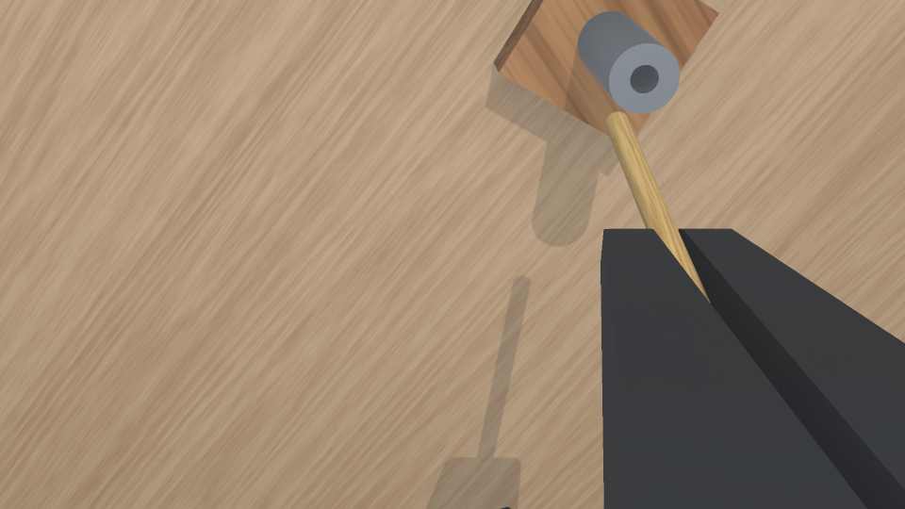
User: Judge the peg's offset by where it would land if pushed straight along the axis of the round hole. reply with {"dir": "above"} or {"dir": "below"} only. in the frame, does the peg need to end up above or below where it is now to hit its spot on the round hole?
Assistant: {"dir": "above"}

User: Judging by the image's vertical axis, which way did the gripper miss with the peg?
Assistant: Down

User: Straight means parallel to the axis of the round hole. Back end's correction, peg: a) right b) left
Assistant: a

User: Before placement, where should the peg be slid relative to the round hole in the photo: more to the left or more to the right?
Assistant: It should be slid more to the right.

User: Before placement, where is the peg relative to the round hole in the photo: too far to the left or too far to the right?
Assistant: It's too far to the left.

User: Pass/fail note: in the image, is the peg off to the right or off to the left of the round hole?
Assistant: Off to the left

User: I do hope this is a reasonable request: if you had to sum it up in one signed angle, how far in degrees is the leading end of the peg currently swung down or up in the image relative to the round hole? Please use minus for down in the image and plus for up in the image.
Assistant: +9.0°
